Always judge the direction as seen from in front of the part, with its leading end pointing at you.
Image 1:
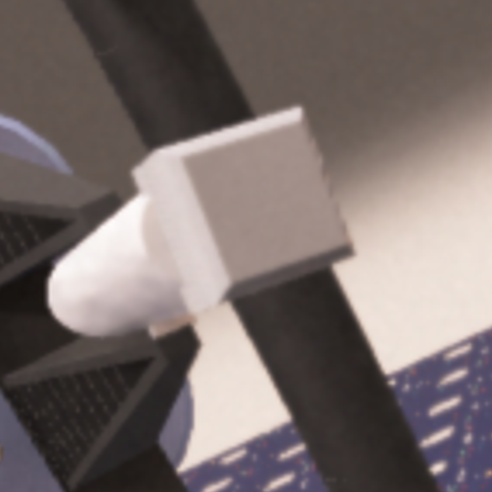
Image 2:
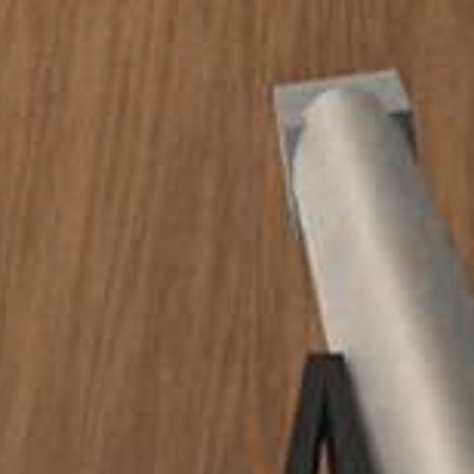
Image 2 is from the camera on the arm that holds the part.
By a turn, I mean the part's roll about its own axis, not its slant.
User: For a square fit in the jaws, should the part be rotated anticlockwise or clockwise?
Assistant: Anticlockwise
